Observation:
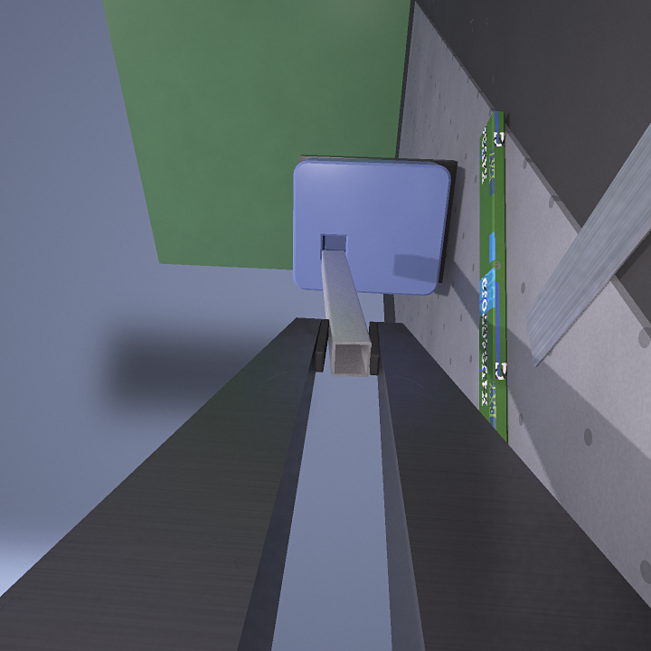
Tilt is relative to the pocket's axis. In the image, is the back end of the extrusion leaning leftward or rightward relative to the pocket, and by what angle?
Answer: Rightward, 6°
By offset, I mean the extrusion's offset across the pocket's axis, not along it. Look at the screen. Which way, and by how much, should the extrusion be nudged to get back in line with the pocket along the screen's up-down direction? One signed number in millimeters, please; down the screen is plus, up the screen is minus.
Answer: -1.8 mm
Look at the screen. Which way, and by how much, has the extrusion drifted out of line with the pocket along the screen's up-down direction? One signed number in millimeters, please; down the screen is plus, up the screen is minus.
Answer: +1.8 mm
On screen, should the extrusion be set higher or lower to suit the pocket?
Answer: higher
